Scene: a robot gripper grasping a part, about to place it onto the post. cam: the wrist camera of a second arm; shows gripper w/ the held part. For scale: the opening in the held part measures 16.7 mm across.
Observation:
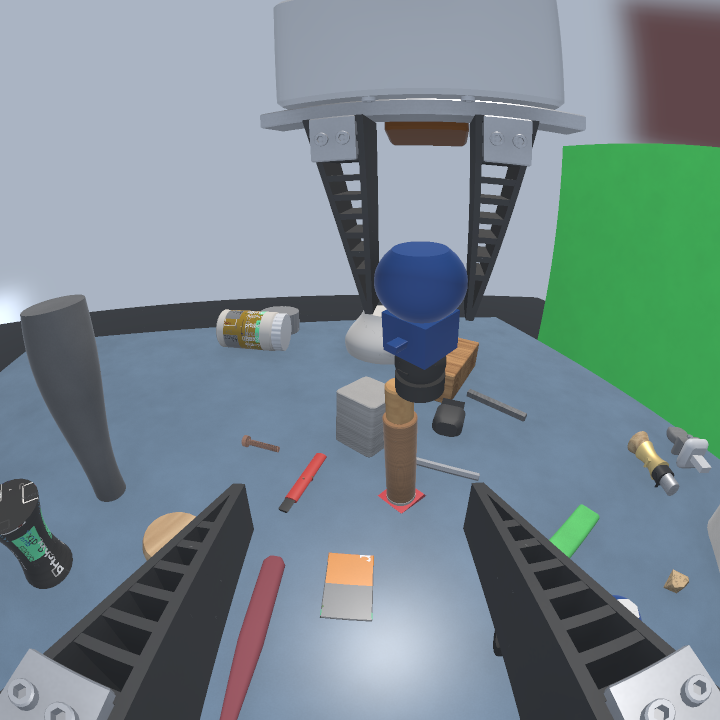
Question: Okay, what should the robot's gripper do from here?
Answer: Swing the part's rear end 3 degrees further from the camera, pivoting on its leading end. Shift the part 10.5 mm to the left and 4.1 mm further from the camera. Then push it straight on.
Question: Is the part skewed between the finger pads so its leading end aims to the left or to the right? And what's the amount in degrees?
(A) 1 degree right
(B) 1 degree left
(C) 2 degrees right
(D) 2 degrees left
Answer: C
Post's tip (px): (399, 384)
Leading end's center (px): (419, 387)
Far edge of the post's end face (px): (399, 377)
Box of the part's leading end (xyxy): [395, 373, 444, 403]
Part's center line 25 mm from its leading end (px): (420, 344)
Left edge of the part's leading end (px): (395, 387)
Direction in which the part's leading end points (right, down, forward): [0.08, 0.83, 0.55]
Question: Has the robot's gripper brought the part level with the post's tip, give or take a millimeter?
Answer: Yes
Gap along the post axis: 0.7 mm
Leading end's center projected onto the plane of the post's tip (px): (419, 388)
